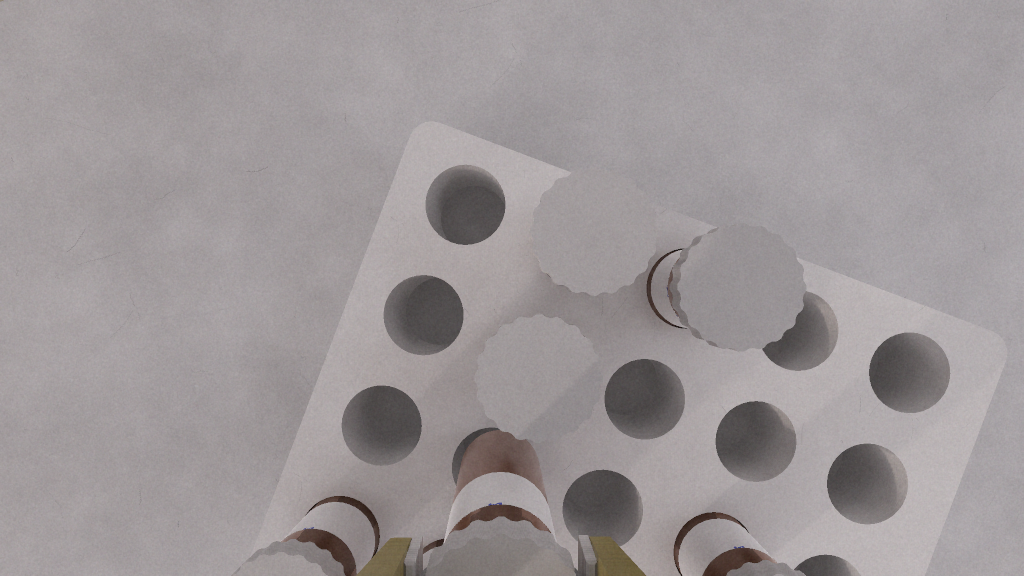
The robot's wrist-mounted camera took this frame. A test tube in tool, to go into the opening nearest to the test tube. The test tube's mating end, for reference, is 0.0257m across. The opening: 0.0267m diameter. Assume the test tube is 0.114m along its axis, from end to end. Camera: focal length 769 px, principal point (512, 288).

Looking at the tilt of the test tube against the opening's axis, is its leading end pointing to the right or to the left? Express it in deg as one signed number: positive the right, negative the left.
-1

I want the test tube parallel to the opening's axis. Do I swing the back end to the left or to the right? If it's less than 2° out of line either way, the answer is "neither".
neither

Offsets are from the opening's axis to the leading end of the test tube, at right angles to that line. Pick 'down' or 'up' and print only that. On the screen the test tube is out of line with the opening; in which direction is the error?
up

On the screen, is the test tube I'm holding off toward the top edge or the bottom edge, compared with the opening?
top

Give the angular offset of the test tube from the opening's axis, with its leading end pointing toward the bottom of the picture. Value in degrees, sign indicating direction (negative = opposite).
-1

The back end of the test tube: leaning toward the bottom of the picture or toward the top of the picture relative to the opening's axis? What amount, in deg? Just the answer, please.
1° down

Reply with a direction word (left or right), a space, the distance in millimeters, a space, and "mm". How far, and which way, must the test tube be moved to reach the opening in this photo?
left 2.9 mm

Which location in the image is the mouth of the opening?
(492, 467)

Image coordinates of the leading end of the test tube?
(500, 468)

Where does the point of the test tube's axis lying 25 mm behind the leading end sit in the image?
(500, 489)

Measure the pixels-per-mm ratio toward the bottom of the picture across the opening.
3.0

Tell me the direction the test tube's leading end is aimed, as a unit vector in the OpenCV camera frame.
[-0.02, -0.01, 1.00]

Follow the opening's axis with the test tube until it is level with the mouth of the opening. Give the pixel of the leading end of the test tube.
(500, 465)

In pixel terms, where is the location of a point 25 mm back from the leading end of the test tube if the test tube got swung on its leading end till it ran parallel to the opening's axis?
(498, 488)

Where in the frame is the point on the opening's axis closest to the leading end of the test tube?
(491, 471)
